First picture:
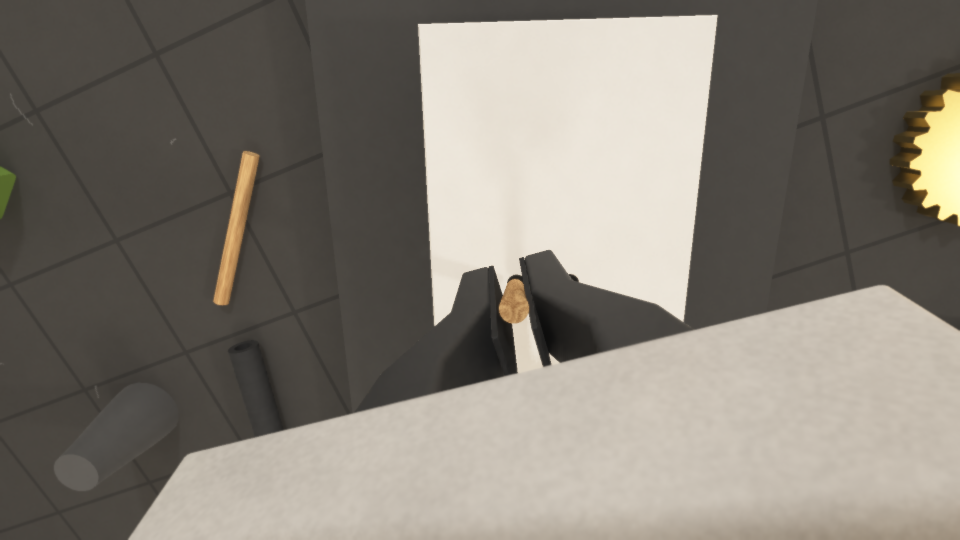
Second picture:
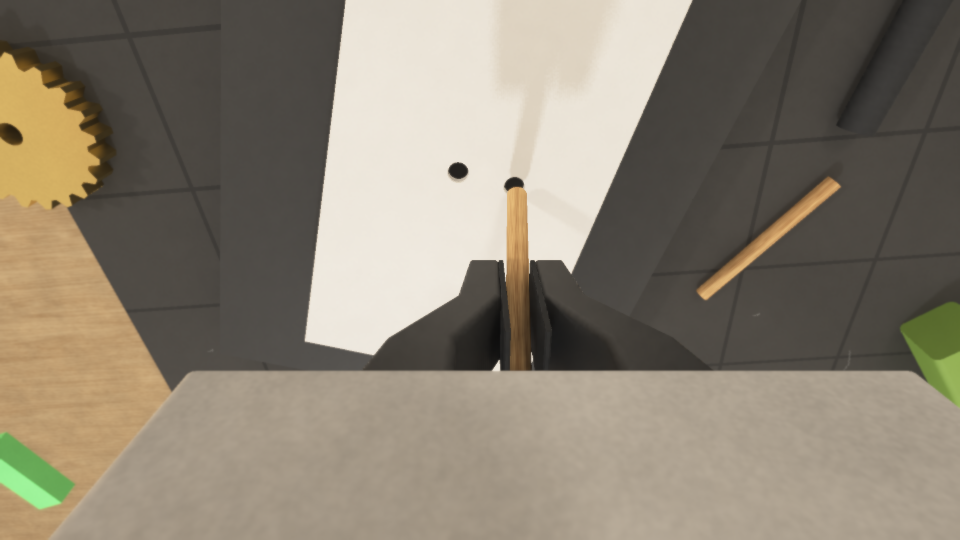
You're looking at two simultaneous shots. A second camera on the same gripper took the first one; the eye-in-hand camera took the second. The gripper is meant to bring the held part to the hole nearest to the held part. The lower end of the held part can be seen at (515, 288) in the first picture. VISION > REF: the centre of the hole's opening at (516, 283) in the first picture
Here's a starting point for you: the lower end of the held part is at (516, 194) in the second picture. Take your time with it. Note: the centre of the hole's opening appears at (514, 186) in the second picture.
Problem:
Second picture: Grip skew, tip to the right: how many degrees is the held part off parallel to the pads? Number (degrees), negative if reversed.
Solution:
2.5
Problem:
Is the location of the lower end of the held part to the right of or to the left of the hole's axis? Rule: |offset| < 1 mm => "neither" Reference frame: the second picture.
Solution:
neither
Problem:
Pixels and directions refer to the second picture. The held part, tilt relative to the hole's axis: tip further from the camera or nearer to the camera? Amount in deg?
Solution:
nearer, 15.8°
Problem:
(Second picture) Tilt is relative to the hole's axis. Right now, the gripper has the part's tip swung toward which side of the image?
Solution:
Right
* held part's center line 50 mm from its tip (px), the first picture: (514, 305)
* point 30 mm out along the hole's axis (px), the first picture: (520, 327)
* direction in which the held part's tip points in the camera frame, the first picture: [0.07, -0.03, 1.00]
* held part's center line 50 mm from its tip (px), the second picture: (518, 364)
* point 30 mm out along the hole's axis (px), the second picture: (522, 242)
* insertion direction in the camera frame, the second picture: [0.00, -0.54, 0.84]
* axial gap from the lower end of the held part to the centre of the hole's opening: 4.3 mm
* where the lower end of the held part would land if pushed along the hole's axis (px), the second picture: (515, 188)
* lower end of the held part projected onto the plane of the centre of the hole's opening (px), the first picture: (514, 283)
